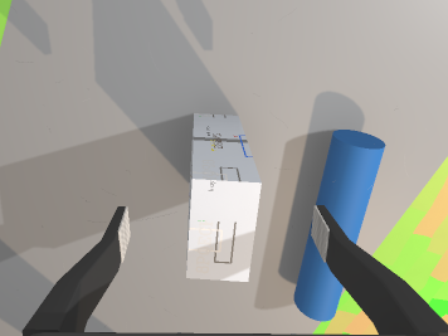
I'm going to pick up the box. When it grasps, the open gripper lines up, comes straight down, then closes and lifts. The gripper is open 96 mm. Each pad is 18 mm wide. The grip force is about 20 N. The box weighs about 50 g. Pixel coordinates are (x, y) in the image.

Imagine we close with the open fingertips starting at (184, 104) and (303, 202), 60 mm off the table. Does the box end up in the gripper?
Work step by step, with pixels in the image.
Way in: clear.
The fingers overlap it by 37 mm from their tips.
They meet a corner or a slope.
That's too steep for friction to hold.
Answer: No
